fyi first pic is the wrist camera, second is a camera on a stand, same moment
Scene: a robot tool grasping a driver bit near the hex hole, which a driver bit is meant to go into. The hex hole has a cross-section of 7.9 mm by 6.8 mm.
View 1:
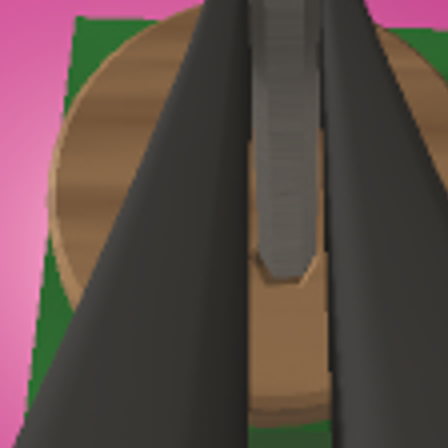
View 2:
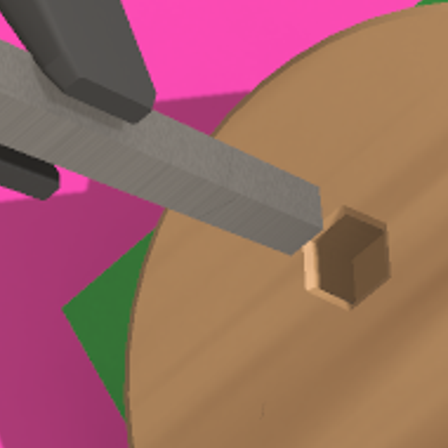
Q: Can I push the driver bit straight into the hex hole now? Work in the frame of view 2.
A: No. Swing the driver bit's rear end 8° away from the camera, pivoting on its tip. Move the driver bit 1.4 mm down in the image and 2.4 mm toward the camera. Then guide it straight in.

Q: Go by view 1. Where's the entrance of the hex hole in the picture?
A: (284, 257)

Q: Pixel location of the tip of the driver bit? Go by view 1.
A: (287, 255)

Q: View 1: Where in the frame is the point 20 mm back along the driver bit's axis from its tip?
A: (286, 170)

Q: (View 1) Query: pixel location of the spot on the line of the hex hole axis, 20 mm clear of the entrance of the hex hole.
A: (294, 195)

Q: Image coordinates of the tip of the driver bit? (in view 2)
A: (288, 214)

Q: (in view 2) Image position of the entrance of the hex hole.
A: (346, 257)

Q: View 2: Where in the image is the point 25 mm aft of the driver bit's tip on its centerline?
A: (174, 165)

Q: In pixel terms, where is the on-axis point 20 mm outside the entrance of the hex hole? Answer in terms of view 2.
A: (235, 210)

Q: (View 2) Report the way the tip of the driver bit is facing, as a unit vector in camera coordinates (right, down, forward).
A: [0.42, 0.30, 0.86]

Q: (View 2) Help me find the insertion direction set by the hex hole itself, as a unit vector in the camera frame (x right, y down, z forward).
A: [0.53, 0.34, 0.78]

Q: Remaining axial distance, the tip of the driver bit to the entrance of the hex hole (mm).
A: 7.8 mm

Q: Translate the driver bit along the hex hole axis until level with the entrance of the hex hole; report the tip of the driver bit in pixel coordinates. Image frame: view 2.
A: (329, 232)

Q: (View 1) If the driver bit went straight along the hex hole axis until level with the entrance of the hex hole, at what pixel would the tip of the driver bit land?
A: (284, 278)

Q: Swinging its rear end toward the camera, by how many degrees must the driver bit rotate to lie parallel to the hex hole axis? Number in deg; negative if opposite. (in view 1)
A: 6

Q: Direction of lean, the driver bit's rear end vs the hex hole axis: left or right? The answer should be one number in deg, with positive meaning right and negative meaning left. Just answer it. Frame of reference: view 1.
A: -5

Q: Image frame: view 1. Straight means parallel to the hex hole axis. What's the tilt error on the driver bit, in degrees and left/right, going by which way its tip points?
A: 5° right
